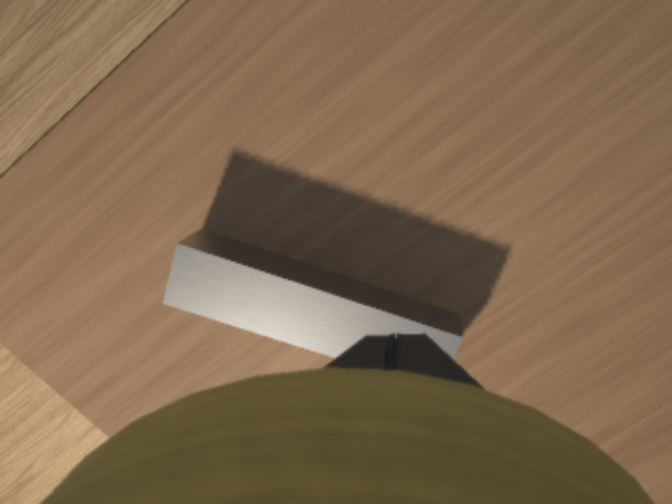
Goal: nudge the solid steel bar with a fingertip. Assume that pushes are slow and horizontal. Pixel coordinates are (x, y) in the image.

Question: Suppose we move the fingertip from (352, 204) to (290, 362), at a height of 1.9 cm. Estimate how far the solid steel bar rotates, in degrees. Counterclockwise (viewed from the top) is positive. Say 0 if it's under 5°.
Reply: 23
